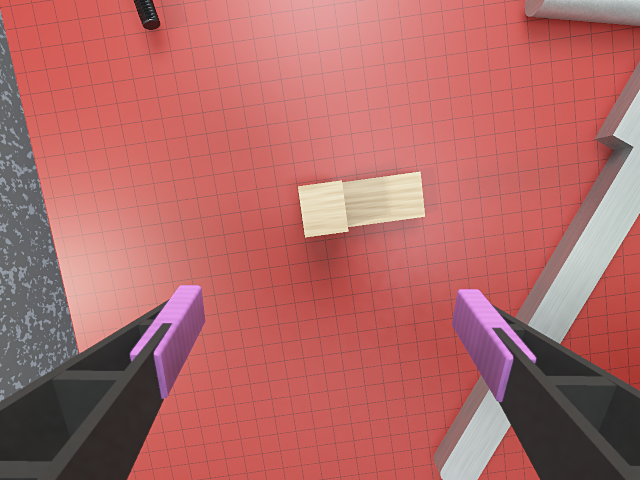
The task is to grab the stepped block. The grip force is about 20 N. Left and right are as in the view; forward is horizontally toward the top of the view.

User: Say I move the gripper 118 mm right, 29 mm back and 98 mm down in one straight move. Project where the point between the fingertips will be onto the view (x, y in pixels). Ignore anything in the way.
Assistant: (526, 305)

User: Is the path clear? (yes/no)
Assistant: yes
